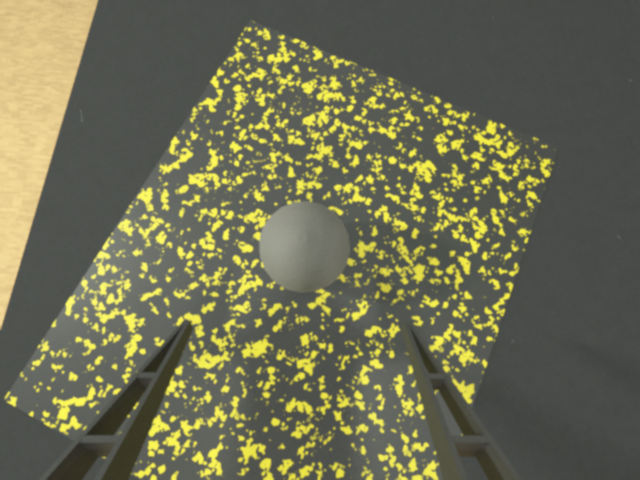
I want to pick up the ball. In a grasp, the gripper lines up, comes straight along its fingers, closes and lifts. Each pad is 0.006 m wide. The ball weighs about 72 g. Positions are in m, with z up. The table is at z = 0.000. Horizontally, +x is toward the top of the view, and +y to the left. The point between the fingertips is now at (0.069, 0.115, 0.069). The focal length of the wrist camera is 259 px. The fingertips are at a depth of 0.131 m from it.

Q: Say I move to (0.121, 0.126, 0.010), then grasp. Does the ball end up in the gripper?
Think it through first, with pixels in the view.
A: Open fingertips: (220, 243) and (359, 244)
Their height above the table: 0.010 m
Way in: clear.
The fingers overlap it by 0.048 m from their tips.
Width at the pads: 0.058 m
Once gripped, the pads press on it about 10° from head-on.
Weight: about 72 g
Center of mass: (304, 246)
The pads can hold that.
Answer: Yes.

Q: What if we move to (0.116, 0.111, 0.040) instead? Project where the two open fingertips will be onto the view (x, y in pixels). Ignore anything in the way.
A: (227, 241) and (391, 242)

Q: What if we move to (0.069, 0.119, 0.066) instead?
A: (187, 323) and (393, 324)

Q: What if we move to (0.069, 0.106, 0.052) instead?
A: (223, 321) and (410, 321)
